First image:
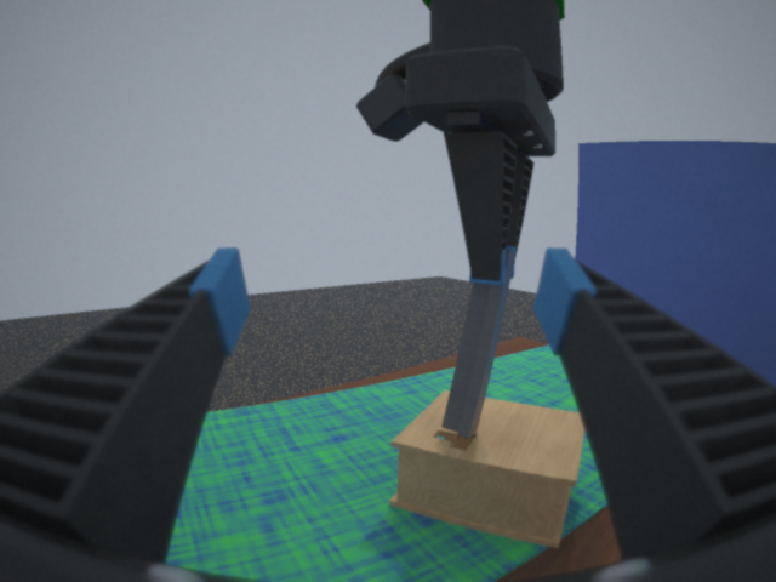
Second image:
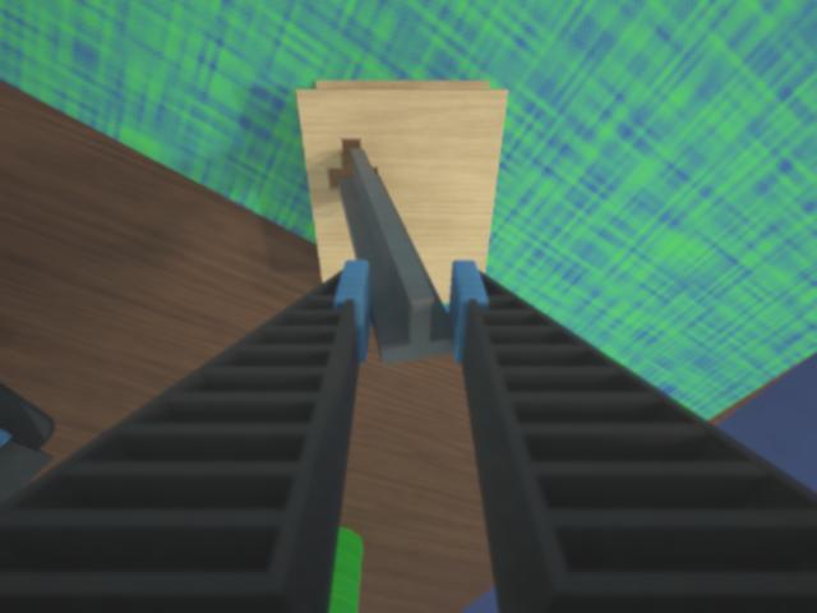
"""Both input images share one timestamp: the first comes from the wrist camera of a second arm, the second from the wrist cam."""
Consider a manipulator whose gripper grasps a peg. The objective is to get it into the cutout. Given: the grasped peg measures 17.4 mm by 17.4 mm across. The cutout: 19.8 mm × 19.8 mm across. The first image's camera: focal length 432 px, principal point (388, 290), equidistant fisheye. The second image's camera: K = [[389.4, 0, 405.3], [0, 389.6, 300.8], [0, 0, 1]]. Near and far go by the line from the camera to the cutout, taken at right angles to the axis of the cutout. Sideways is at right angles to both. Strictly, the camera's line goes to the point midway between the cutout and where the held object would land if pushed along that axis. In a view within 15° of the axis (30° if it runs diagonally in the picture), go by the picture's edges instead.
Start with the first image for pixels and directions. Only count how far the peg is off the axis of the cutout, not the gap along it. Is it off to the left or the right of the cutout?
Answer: right
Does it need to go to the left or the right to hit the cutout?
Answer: left
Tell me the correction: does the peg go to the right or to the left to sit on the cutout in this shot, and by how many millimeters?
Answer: To the left, 2 millimeters
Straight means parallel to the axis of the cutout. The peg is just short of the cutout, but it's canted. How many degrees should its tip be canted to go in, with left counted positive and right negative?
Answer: -8°
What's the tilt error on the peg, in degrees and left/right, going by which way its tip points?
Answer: 8° left
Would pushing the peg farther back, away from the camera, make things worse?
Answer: Yes
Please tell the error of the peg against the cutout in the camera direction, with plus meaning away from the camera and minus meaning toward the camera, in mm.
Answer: +2 mm
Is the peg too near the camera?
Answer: No
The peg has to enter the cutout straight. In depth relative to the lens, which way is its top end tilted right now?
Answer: Away from the lens
